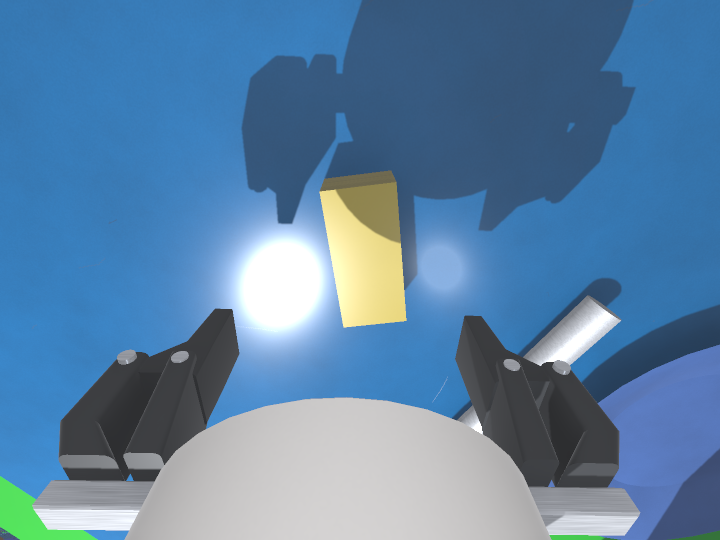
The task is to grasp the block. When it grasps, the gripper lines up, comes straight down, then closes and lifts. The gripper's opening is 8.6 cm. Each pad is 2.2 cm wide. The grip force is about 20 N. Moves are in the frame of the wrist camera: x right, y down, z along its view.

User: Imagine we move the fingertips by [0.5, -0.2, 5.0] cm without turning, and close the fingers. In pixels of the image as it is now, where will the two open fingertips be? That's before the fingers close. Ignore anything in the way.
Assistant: [280, 310] and [442, 315]

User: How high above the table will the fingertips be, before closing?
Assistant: 1.0 cm

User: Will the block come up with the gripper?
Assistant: Yes
